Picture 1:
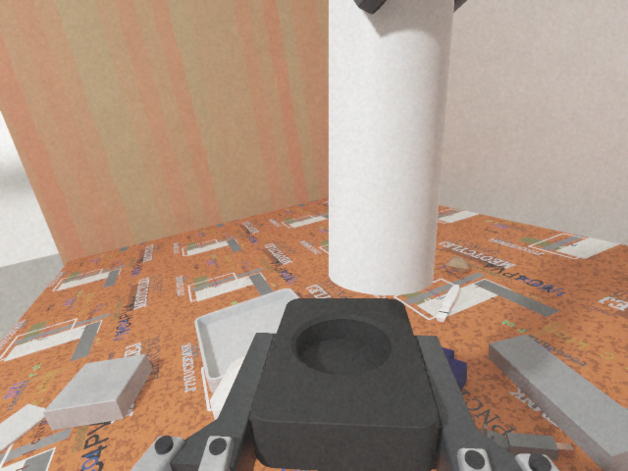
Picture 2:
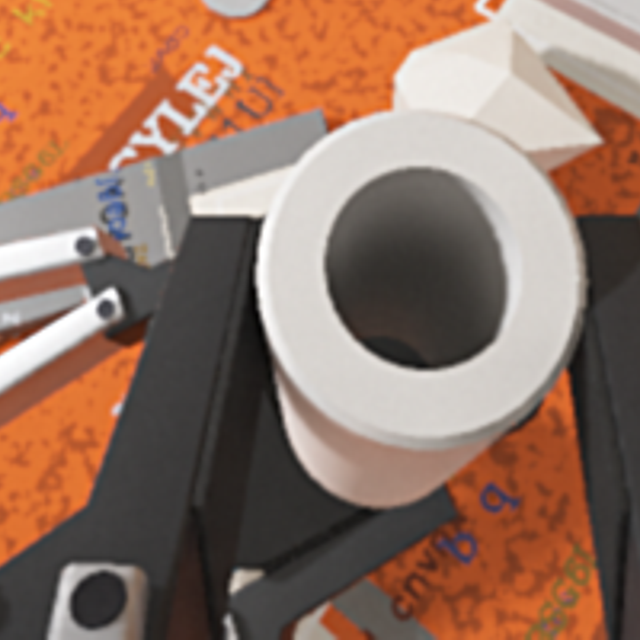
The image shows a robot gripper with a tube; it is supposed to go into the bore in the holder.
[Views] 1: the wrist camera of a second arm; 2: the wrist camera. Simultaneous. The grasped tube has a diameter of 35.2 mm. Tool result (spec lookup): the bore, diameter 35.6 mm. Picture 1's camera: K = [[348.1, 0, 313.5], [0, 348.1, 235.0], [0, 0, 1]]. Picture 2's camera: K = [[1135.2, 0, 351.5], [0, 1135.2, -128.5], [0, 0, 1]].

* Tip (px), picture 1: (379, 274)
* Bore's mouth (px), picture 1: (342, 340)
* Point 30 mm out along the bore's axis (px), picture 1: (341, 264)
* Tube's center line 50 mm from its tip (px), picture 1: (385, 123)
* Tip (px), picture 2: (379, 397)
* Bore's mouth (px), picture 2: (352, 353)
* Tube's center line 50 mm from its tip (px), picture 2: (395, 349)
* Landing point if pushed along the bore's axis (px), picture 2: (381, 415)
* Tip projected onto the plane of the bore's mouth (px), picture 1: (378, 340)
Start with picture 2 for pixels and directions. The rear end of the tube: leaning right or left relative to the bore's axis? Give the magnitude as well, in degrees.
Right, 3 deg
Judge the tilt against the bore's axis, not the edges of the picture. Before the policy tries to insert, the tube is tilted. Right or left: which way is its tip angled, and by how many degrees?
Left, 3 degrees
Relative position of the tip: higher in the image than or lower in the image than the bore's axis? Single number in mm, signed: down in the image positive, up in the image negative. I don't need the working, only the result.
11.8
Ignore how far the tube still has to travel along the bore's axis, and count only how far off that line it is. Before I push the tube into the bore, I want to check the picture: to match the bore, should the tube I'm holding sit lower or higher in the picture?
higher
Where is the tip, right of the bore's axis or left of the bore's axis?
Right
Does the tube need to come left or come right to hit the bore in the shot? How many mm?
Left, 6.0 mm
